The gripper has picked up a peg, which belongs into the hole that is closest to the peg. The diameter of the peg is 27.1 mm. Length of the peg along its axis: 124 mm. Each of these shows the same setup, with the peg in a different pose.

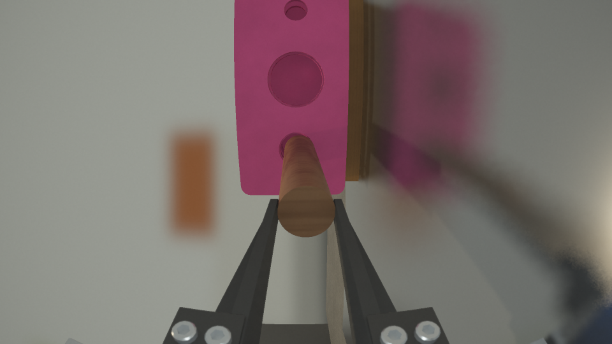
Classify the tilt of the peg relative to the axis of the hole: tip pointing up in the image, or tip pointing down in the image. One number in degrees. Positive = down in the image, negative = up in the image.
1
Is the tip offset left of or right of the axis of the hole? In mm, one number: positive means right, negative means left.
2.9
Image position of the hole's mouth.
(296, 149)
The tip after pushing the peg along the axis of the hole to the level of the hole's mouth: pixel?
(299, 149)
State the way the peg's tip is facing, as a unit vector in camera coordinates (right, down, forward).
[-0.05, -0.31, 0.95]

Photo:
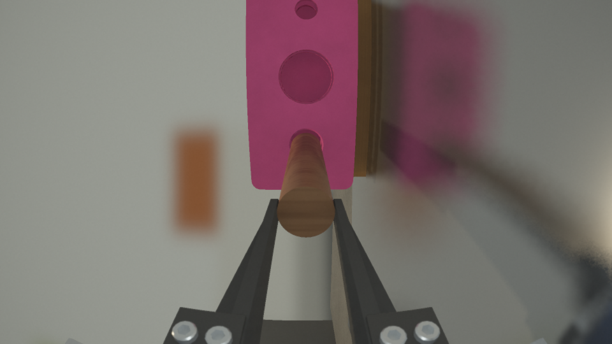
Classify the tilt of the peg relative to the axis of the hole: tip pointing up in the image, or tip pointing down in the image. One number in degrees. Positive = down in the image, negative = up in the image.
0
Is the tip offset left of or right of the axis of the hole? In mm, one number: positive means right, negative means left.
-0.4
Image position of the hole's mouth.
(306, 145)
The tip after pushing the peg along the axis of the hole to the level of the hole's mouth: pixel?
(305, 145)
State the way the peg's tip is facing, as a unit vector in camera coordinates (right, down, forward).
[0.00, -0.33, 0.94]

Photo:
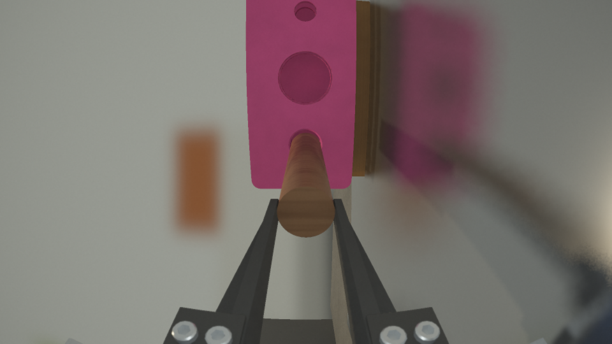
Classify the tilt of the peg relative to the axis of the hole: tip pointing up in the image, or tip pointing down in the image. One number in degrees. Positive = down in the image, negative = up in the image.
0
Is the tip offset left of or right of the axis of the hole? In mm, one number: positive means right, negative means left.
0.4
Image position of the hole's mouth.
(305, 145)
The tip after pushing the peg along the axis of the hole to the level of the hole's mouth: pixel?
(305, 144)
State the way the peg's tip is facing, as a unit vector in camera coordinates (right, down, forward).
[0.00, -0.34, 0.94]

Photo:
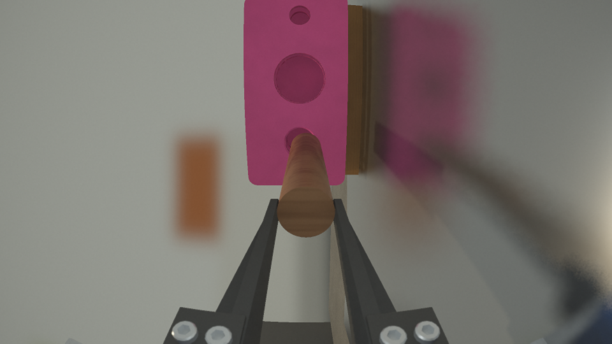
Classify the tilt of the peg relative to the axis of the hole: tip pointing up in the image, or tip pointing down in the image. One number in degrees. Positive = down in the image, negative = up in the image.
-2
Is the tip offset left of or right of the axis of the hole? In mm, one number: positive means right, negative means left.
5.9
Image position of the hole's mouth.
(299, 142)
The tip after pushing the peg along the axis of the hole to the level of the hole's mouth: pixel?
(306, 142)
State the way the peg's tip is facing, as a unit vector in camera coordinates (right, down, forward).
[0.00, -0.33, 0.94]

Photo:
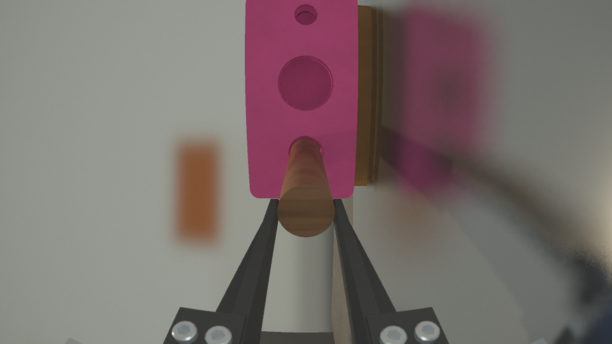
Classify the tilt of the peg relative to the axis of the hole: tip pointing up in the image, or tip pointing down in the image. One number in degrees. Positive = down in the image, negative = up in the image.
0
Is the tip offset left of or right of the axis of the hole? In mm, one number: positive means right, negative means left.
-0.4
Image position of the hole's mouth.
(305, 152)
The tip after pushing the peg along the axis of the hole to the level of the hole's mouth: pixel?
(305, 152)
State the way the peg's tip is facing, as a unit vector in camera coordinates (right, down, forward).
[0.00, -0.29, 0.96]
